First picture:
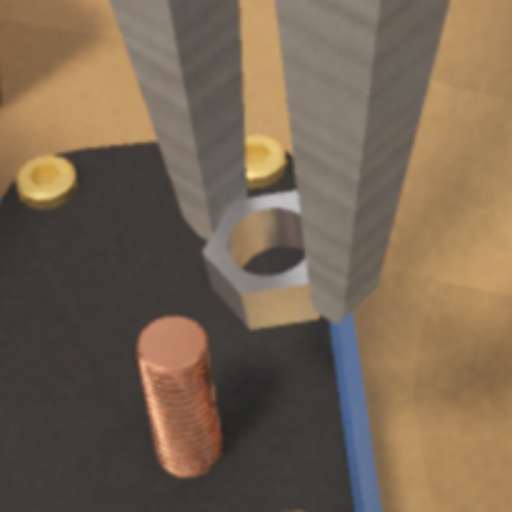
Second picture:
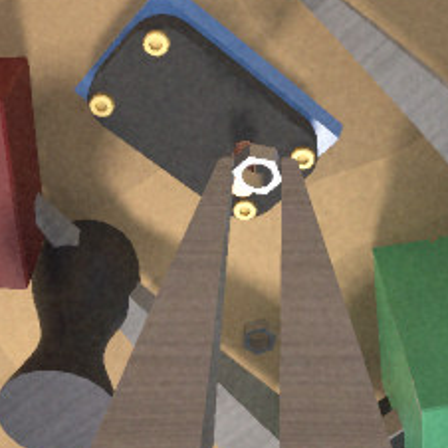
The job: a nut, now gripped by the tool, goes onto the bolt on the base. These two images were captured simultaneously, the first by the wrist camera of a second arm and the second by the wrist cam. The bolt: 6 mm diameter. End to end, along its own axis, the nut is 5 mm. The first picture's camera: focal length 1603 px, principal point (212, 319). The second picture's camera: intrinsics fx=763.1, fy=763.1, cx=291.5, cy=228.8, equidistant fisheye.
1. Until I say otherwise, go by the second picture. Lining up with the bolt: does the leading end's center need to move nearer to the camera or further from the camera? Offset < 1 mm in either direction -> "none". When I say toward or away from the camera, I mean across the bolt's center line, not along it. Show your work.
The second picture: leading end at (258, 161), bolt at (242, 187)
The first picture: leading end at (279, 279), bolt at (171, 342)
Let g be the gap along the axis, d the offset away from the second picture's camera, and s the offset to the right in the second picture
s ≈ 3.3 mm
In the second picture it looks -6.0 mm out along the axis: 0.57 g + 0.82 d - 0.01 s = -6.0
In the first picture it looks 3.7 mm out along the axis: 0.63 g - 0.43 d - 0.65 s = 3.7
Solving: g = 2.9 mm, d = -9.3 mm
=> further

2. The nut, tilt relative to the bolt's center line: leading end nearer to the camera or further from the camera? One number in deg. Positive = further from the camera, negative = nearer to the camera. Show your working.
If it were straight, the nut would be seen about 33° from end-on
It's seen about 39° from end-on
Its back end leans 39 - 33 = 6° further from the camera, so its leading end points nearer to the camera
=> -6
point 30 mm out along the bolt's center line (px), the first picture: (126, 71)
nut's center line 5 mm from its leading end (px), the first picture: (270, 242)
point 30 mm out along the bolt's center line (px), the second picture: (235, 272)
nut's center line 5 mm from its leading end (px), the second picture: (257, 175)
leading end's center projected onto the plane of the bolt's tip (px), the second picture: (259, 154)
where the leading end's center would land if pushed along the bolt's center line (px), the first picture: (280, 301)

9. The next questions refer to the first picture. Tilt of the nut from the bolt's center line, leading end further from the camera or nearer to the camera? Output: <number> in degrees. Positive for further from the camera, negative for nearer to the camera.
3

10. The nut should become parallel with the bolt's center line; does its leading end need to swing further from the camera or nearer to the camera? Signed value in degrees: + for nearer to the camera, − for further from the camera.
3

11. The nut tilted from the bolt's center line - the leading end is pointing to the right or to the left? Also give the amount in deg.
5° right
